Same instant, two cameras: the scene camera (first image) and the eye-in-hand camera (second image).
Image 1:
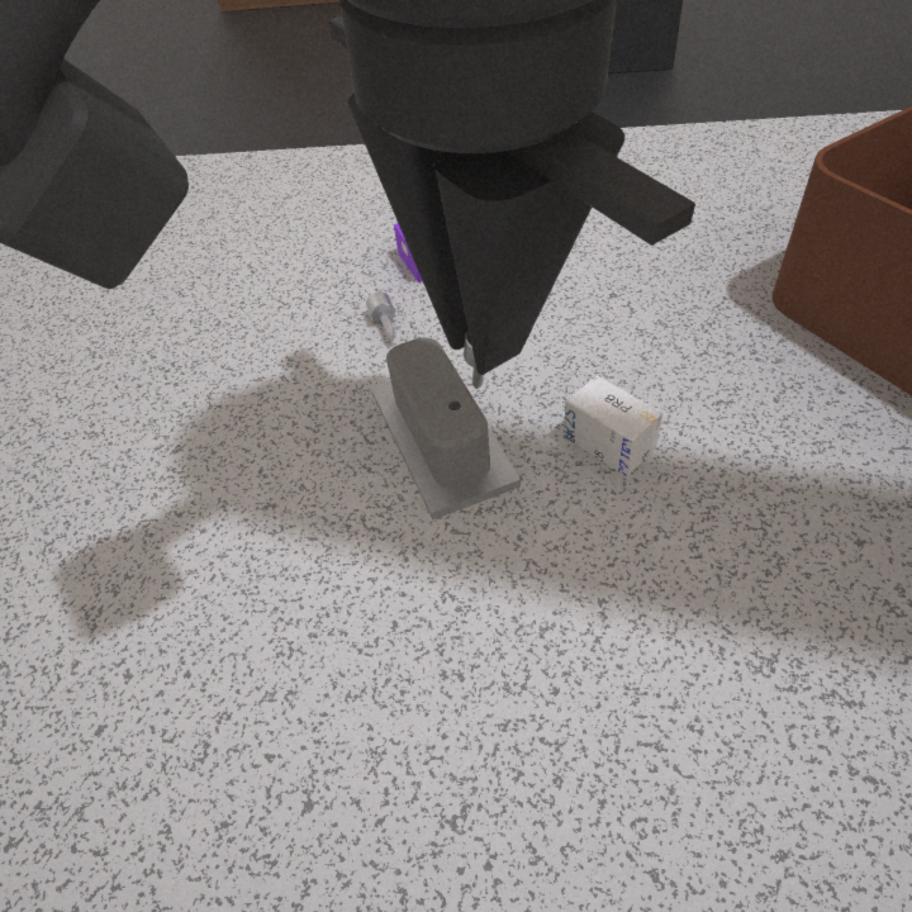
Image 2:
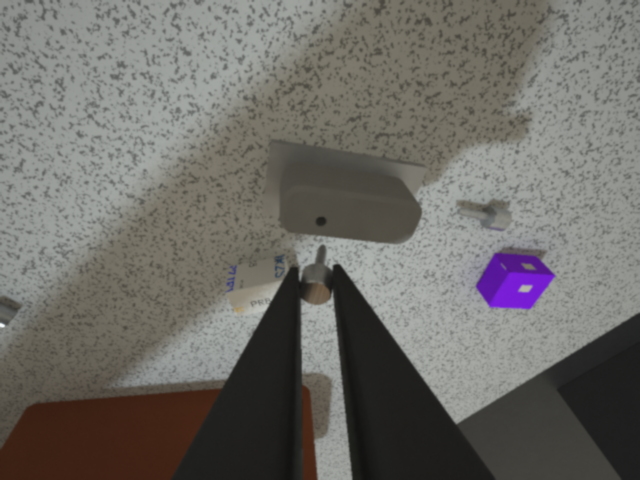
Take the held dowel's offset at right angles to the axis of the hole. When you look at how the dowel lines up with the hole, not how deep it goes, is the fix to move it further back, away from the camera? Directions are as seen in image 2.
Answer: No
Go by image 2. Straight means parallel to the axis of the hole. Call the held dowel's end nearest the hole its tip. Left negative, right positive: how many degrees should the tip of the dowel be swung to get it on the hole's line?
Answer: -12°
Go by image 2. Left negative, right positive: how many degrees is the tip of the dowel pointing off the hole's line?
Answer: 12°
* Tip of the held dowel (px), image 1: (477, 385)
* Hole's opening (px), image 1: (454, 405)
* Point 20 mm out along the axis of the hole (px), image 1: (449, 366)
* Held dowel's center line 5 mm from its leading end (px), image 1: (478, 377)
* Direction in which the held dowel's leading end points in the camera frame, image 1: [-0.04, 0.50, 0.87]
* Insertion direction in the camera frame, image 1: [0.08, 0.64, 0.76]
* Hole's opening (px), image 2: (321, 222)
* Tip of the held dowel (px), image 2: (322, 246)
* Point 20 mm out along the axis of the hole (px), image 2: (326, 250)
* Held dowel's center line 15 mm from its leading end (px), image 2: (319, 269)
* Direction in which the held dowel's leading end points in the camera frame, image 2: [0.11, -0.58, 0.81]
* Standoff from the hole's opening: 3.1 mm
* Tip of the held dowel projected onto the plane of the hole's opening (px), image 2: (322, 242)
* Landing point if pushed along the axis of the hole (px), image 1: (477, 391)
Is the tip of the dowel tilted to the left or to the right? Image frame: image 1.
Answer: The tip is tilted to the left.
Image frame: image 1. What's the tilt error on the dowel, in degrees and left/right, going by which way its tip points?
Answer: 7° left
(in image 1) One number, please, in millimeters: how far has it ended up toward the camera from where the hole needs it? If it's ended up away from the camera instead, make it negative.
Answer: -6.0 mm
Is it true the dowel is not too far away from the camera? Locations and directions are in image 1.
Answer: No
